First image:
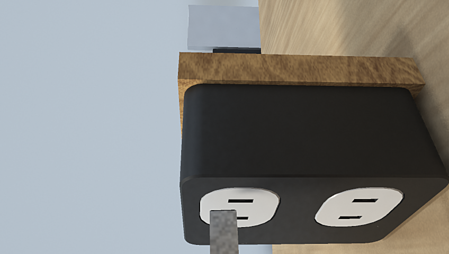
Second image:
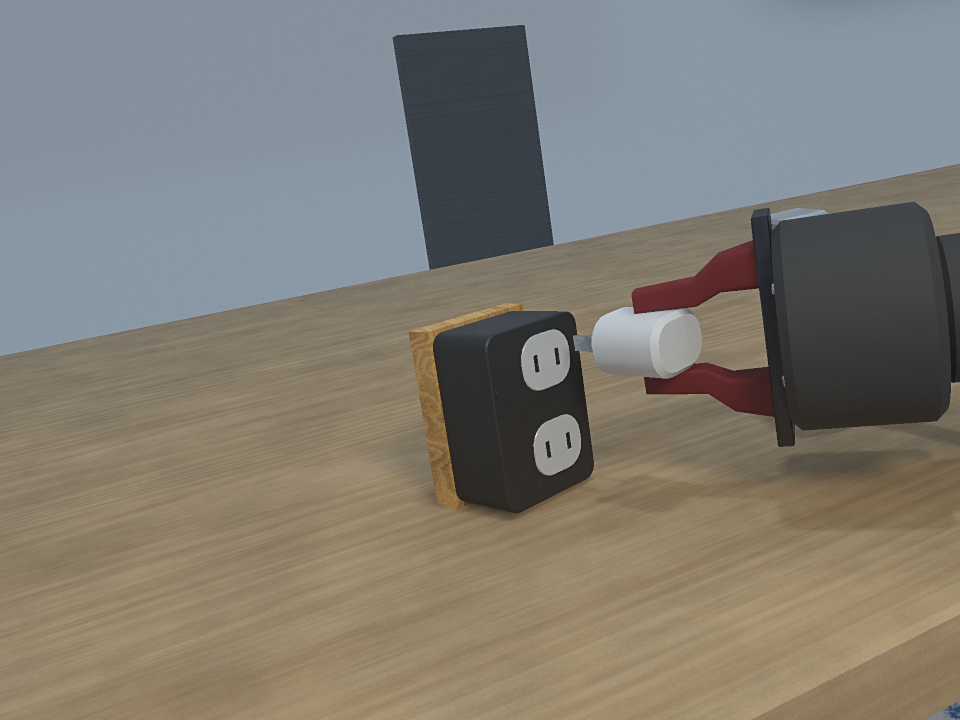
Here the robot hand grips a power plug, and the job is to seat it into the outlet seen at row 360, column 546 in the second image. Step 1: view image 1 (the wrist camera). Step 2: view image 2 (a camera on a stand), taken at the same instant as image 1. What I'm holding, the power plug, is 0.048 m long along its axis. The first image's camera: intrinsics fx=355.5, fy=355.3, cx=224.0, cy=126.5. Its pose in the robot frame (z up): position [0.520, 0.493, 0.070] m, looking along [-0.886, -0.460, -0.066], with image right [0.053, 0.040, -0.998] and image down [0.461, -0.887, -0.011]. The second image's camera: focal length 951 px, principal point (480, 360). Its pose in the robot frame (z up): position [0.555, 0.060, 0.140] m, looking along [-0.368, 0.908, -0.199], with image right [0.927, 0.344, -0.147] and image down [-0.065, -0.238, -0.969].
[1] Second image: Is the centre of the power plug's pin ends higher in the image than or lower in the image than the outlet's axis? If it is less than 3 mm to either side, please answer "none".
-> Higher

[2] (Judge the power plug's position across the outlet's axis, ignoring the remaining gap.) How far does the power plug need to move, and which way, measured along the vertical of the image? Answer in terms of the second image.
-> 10 mm toward the bottom

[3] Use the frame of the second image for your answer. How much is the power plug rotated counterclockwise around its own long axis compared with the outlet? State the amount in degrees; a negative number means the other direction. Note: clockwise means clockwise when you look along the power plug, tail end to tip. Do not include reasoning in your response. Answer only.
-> 3

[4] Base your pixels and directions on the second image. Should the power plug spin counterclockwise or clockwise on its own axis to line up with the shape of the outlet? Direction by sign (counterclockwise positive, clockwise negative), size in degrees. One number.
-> -3

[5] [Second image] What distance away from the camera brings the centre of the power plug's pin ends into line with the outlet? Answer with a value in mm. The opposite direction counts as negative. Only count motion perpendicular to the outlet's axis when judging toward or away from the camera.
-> -12
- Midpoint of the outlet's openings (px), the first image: (238, 210)
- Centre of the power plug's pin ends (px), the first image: (222, 220)
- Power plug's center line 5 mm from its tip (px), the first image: (223, 240)
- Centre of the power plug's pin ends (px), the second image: (584, 338)
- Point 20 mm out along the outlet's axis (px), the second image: (584, 362)
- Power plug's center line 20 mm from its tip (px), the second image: (622, 340)
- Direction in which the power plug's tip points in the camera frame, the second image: [-0.67, -0.05, 0.74]
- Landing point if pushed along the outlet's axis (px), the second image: (568, 338)
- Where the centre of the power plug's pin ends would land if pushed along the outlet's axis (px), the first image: (221, 188)

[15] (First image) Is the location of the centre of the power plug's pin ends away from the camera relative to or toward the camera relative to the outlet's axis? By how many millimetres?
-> Toward, 15 mm
